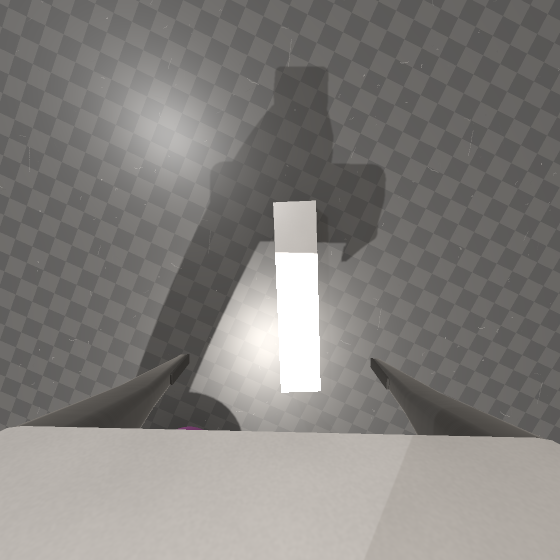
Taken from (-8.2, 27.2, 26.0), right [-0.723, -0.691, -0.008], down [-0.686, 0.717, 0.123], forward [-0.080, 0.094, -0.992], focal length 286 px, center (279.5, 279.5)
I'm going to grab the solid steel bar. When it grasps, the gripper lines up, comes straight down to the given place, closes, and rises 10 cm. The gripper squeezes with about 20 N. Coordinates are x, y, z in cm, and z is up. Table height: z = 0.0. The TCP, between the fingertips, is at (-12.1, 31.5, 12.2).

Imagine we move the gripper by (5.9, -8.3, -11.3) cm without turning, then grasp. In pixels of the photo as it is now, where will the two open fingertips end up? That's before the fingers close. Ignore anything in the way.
(244, 193) and (351, 195)

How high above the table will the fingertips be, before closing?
0.9 cm

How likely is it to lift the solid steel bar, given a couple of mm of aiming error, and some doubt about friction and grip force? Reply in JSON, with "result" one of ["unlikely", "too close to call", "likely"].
{"result": "unlikely"}
